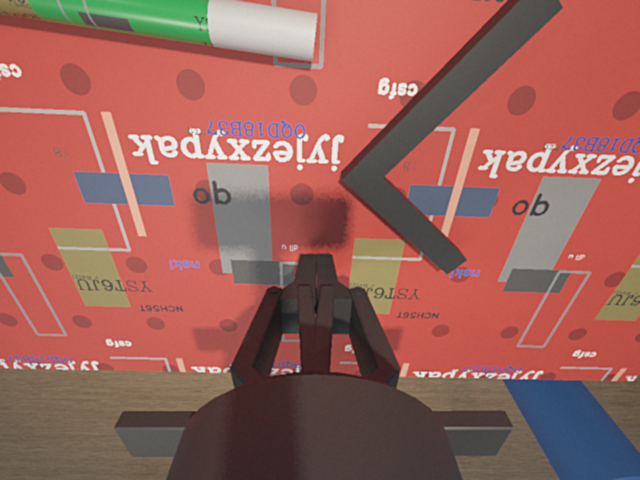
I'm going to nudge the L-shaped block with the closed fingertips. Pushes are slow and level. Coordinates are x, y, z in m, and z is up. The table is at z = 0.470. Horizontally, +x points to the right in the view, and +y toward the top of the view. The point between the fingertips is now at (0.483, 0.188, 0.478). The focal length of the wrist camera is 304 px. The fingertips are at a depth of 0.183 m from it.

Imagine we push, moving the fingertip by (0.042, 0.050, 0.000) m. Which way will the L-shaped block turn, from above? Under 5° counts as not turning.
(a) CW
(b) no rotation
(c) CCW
b
